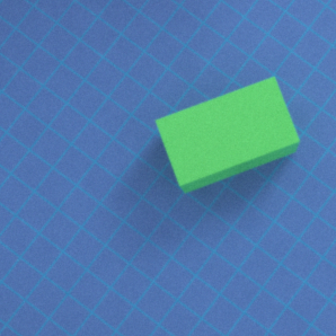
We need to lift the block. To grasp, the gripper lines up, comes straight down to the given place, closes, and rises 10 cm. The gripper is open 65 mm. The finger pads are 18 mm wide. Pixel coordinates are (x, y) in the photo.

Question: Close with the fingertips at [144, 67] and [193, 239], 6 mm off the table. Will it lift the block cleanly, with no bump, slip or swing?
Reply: Yes.
